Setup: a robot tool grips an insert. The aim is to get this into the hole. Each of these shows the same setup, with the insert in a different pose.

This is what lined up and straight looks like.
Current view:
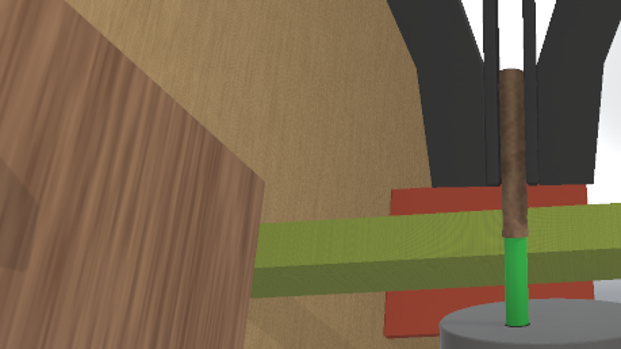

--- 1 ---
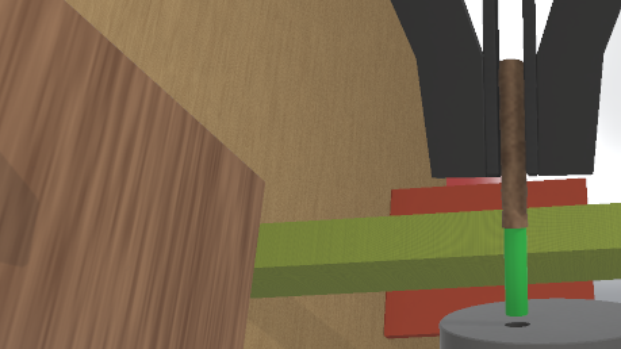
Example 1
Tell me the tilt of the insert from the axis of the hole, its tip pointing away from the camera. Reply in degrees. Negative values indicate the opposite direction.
0
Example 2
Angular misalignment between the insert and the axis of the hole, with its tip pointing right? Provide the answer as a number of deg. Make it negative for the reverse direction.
0
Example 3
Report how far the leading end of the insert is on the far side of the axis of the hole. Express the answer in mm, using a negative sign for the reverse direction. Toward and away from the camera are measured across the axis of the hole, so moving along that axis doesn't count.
0.1
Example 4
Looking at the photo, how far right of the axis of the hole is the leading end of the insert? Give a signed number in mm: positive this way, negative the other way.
0.0
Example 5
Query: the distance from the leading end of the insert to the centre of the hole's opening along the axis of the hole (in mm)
1.7 mm

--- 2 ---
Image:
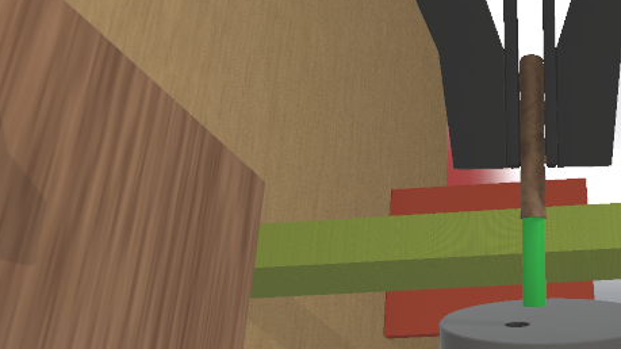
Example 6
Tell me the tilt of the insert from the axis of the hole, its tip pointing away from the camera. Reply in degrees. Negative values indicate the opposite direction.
-8
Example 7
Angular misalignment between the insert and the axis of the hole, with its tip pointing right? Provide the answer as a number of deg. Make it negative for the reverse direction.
-1
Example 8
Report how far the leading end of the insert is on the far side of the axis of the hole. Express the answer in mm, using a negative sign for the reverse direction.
-0.8
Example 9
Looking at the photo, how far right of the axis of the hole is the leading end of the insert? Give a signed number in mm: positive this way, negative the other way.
2.9
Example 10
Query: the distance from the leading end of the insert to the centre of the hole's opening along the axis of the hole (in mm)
3.1 mm

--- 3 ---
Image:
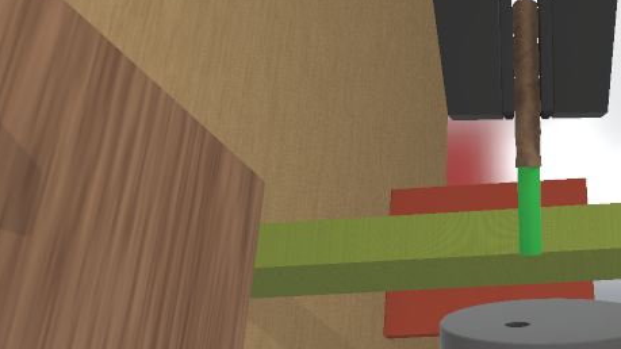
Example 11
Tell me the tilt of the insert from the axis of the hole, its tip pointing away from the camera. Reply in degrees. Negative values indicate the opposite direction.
0
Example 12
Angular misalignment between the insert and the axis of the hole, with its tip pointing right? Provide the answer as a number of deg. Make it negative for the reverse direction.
0
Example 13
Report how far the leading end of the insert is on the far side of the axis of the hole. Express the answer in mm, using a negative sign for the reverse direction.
1.4
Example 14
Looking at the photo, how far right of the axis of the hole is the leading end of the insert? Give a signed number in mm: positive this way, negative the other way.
2.5
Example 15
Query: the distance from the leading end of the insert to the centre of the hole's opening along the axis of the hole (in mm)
11.5 mm

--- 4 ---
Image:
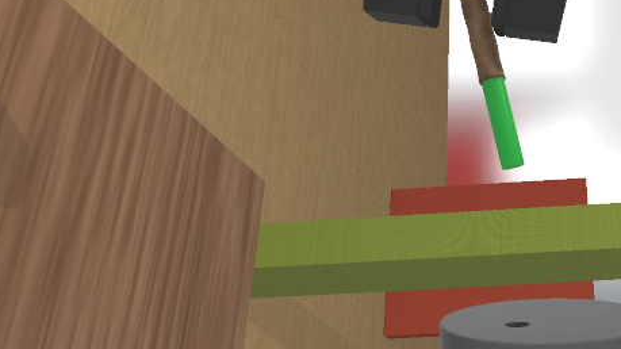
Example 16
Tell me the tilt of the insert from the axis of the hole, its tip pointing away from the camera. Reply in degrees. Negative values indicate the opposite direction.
-4
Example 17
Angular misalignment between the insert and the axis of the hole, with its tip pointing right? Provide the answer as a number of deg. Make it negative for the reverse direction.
12
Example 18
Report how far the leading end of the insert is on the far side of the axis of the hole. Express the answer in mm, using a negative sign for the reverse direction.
-1.7
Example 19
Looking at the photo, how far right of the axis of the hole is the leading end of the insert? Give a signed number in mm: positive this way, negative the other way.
-0.1
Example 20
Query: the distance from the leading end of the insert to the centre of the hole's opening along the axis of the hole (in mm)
26.1 mm

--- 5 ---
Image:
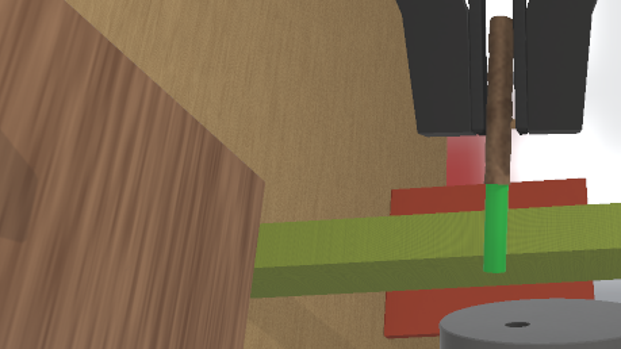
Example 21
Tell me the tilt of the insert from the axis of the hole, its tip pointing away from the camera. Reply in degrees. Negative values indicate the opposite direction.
0
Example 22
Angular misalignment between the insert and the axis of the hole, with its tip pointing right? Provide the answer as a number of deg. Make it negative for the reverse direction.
-3
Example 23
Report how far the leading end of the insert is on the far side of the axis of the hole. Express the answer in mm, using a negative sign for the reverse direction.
0.9
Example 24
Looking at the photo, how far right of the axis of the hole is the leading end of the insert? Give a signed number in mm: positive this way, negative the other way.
-3.6
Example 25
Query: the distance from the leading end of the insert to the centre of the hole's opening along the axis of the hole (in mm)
8.8 mm

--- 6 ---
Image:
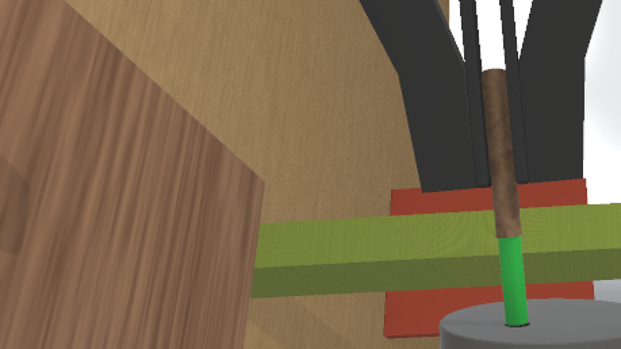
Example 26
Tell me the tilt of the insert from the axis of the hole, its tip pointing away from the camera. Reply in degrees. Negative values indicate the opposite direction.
0
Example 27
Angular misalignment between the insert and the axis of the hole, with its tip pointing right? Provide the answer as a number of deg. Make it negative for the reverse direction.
4
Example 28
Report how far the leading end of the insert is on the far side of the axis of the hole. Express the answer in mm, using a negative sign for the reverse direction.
0.0
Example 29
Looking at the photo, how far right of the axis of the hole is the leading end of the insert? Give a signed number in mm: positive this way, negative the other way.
0.0
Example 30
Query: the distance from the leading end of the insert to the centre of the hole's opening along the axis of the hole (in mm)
0.3 mm

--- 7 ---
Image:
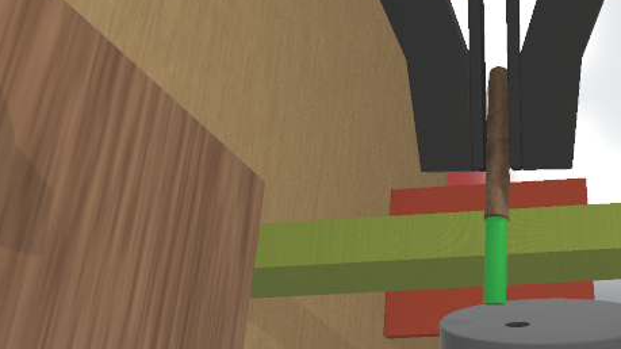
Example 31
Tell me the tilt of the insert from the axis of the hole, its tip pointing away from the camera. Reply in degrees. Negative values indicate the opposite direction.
-16
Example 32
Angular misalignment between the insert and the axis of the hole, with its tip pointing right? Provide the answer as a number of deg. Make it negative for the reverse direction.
-3
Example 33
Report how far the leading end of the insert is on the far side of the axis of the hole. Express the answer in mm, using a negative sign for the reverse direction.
0.9
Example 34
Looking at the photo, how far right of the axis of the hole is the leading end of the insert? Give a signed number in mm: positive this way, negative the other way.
-3.7
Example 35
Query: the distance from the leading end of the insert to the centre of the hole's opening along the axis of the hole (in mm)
3.3 mm
